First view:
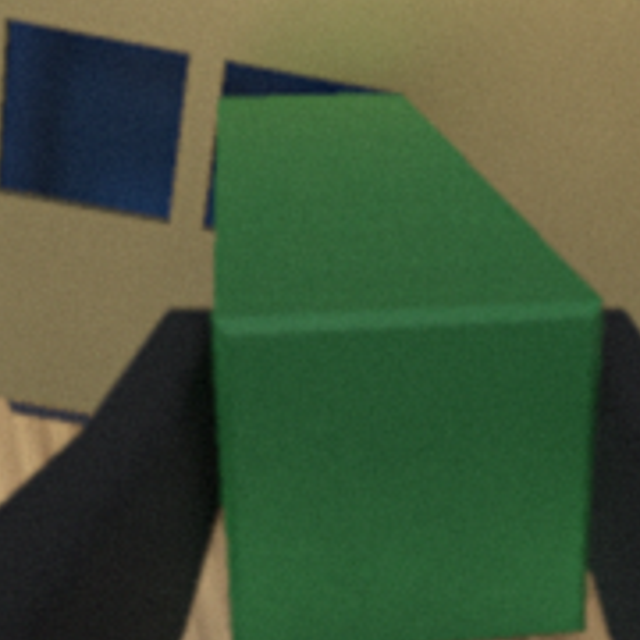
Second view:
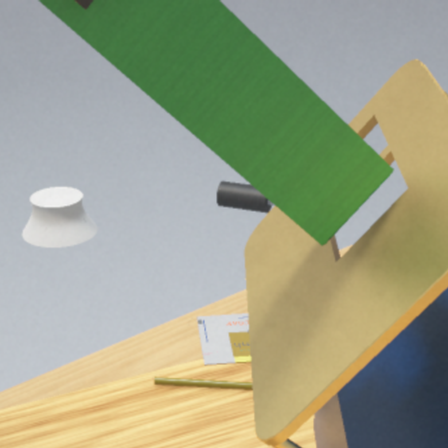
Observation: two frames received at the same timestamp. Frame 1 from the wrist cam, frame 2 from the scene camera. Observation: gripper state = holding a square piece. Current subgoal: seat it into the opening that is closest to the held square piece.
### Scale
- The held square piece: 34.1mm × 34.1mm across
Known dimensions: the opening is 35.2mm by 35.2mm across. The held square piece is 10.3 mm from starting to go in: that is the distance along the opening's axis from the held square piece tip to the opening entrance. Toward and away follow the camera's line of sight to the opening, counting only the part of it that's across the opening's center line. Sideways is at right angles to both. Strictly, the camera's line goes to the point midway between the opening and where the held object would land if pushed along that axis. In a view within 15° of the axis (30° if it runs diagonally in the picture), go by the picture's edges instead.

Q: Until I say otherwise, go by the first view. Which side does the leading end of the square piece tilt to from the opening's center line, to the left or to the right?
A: left
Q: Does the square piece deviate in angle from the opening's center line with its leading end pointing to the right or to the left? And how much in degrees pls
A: left, 7°
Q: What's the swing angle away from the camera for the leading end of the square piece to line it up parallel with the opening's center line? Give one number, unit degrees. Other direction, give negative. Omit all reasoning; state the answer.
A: -6
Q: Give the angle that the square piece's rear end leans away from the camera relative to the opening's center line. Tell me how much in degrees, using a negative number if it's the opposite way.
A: -6
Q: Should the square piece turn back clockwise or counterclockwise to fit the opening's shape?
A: clockwise
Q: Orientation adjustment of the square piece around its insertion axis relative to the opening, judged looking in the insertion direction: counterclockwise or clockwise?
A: clockwise
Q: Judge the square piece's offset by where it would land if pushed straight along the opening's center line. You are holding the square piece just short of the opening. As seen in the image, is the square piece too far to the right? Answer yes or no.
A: Yes
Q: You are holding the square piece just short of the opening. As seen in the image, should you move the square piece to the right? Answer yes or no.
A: No
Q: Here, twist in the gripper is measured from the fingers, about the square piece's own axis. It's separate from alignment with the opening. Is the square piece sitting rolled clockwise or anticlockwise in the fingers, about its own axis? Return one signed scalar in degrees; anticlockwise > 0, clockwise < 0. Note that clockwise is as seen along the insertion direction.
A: 0
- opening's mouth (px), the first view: (300,163)
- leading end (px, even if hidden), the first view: (313,184)
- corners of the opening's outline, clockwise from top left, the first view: (224,59), (404,94), (372,261), (201,230)
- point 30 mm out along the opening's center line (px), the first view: (286,210)
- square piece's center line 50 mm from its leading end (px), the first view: (336,257)
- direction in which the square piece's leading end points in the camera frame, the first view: [-0.14, -0.32, 0.94]
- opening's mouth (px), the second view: (364,205)
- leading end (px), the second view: (342,193)
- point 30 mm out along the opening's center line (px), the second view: (300,154)
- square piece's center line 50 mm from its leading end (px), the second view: (241,101)
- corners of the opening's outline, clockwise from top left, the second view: (390,150), (408,188), (335,262), (325,220)
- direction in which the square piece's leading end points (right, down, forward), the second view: [0.71, 0.53, 0.45]
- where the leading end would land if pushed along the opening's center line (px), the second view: (364,210)
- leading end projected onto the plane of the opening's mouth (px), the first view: (316,169)
